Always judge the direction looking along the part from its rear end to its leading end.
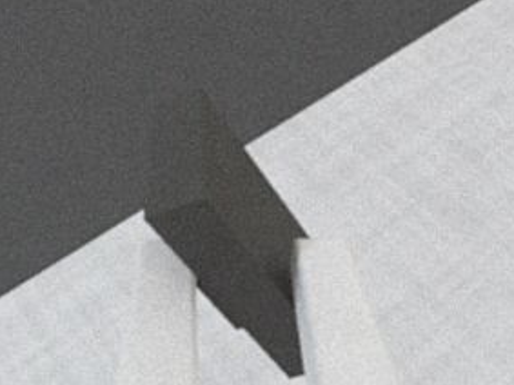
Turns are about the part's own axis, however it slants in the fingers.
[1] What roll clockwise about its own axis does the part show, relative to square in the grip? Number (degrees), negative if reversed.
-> -29
